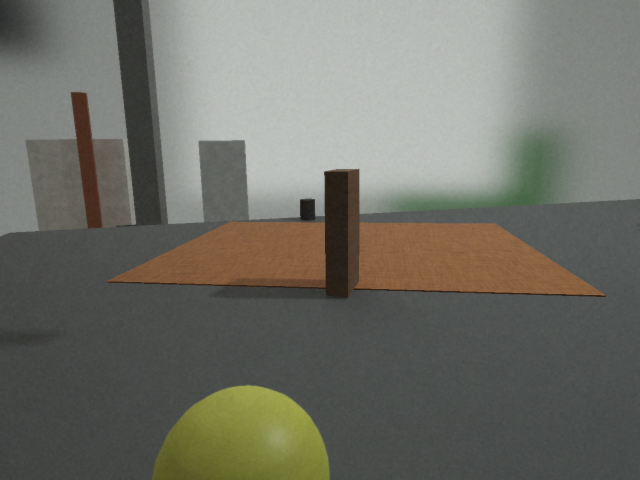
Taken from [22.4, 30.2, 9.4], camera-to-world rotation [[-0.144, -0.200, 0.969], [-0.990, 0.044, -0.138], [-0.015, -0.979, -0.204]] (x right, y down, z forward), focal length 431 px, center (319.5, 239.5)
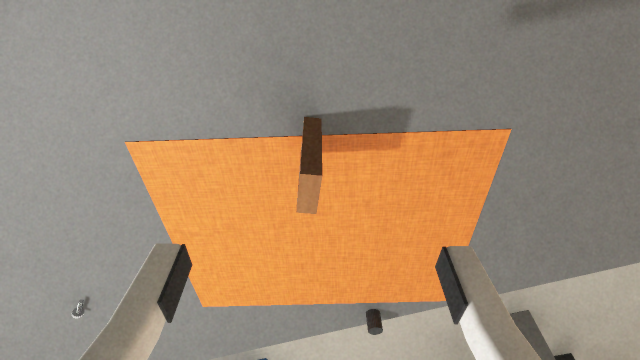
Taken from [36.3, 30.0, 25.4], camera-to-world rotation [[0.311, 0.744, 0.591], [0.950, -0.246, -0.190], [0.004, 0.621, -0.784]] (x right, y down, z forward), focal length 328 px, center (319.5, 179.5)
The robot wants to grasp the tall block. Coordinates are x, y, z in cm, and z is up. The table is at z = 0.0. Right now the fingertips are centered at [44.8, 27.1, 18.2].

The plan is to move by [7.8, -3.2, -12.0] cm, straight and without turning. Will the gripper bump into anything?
No.

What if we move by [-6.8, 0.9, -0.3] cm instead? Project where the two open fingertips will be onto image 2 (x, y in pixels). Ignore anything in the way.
[61, 47] and [447, 53]

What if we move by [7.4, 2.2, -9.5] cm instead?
[319, 202] and [442, 204]

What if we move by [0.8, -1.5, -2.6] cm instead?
[187, 224] and [386, 226]

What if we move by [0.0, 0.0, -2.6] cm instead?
[208, 203] and [419, 205]
